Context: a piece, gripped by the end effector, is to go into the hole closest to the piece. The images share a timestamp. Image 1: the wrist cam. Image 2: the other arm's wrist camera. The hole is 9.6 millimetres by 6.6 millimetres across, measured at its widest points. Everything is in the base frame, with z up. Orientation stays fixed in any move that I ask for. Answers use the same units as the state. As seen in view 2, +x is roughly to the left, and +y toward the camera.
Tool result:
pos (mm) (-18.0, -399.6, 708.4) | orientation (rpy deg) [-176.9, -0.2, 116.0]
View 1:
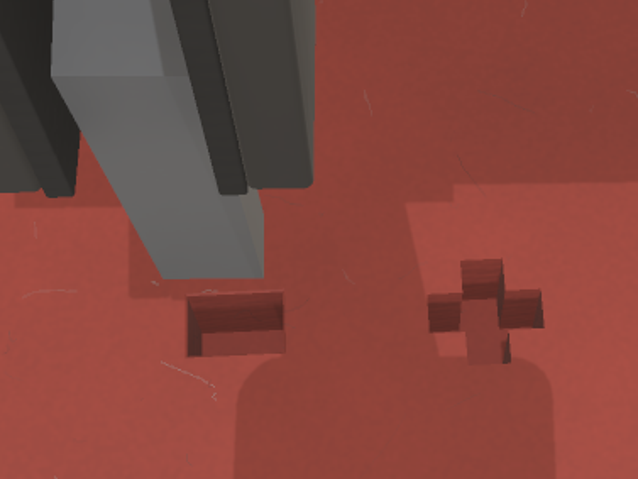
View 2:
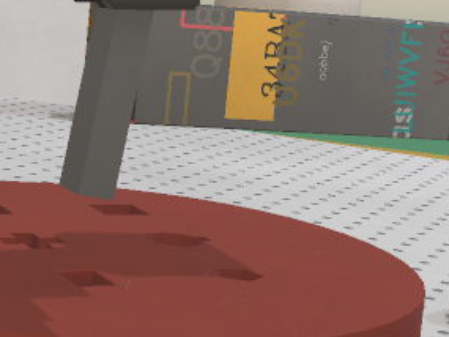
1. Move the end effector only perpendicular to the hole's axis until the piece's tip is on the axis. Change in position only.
(-1.1, -0.6, 0.0)

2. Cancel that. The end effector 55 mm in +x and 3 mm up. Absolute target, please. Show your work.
Now at (-18.0, -399.6, 708.4)
Move by (55.0, 0.0, 3.0)
x: -18.0 + 55.0 = 37.0
y: -399.6 + 0.0 = -399.6
z: 708.4 + 3.0 = 711.4
Final answer: (37.0, -399.6, 711.4)
